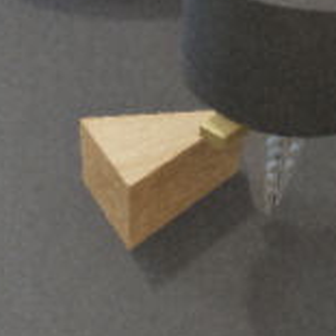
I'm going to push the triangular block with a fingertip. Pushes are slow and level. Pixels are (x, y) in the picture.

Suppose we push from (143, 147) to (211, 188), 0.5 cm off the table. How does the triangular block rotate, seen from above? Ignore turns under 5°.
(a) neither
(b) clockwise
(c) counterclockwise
b
